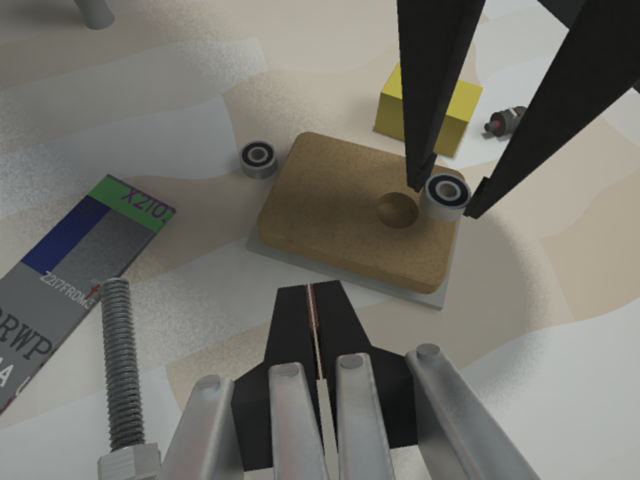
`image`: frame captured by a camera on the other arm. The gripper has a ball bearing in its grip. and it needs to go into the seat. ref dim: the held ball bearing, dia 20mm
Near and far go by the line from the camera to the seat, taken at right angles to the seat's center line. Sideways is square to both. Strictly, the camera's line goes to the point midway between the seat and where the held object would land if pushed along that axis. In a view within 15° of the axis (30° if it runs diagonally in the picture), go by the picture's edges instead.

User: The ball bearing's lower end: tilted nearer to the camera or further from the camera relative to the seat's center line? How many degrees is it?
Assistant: Nearer, 4°
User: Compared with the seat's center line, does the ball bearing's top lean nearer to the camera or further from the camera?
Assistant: Further
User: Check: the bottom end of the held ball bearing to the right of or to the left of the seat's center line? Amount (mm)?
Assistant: Right, 17 mm
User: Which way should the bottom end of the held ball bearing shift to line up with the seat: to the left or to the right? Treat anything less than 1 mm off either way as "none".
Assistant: Left
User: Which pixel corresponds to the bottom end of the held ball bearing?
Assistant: [441, 203]
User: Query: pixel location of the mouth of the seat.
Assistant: [396, 210]
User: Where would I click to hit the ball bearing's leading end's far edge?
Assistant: [447, 187]
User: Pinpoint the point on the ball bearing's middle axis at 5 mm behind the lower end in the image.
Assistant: [445, 196]
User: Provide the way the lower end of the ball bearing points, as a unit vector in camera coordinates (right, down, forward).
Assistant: [-0.06, 0.53, 0.84]
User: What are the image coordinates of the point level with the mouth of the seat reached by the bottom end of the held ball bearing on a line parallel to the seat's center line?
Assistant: [433, 219]
